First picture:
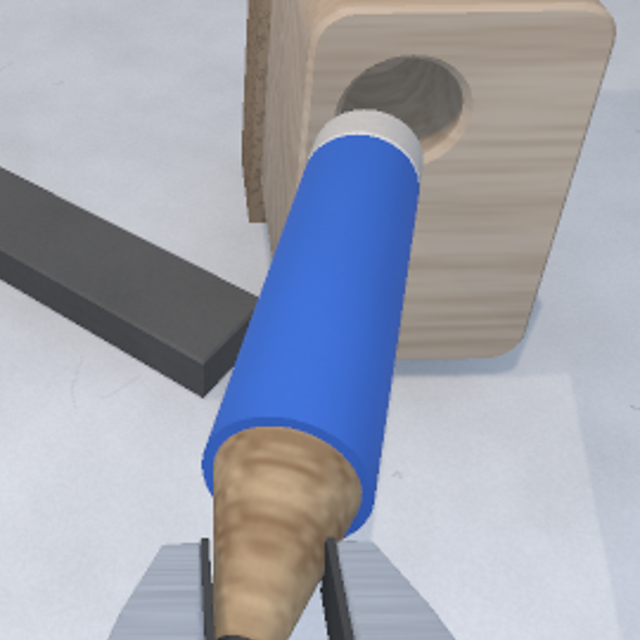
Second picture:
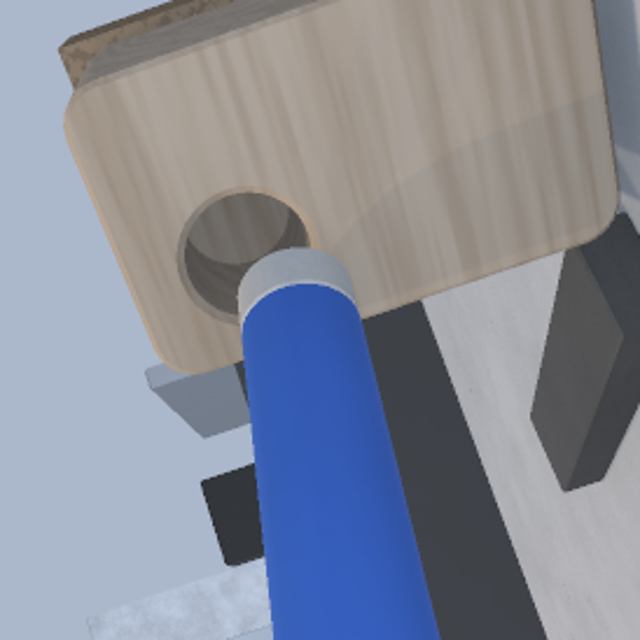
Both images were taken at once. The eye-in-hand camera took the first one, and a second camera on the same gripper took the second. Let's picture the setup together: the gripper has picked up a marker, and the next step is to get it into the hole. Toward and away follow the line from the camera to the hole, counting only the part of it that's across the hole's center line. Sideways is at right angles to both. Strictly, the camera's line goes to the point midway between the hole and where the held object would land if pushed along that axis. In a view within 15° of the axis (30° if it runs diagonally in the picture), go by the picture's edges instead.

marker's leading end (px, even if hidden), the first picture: [367, 156]
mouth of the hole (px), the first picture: [403, 115]
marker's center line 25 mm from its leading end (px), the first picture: [347, 236]
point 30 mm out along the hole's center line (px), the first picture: [446, 229]
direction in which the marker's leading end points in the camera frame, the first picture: [0.29, -0.50, 0.82]
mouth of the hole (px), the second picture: [249, 258]
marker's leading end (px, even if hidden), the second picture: [294, 292]
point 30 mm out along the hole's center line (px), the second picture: [269, 324]
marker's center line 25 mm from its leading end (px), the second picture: [313, 400]
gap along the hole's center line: 4.6 mm
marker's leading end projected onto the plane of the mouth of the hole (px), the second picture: [291, 283]
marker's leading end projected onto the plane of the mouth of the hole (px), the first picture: [362, 141]

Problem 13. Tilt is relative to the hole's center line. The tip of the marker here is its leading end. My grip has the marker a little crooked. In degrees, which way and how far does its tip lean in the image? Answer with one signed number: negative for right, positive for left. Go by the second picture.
-6.6°

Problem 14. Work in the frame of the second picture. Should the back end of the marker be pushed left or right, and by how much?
Right, 6.6°

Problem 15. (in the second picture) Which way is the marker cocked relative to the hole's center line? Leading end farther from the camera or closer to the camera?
closer

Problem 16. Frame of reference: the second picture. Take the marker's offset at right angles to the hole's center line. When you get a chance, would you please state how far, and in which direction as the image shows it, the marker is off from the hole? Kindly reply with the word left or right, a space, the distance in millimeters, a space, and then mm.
right 5.0 mm

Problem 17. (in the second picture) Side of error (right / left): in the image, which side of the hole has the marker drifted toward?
Right

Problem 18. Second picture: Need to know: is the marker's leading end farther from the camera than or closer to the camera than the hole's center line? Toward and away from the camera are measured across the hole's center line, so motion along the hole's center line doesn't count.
farther
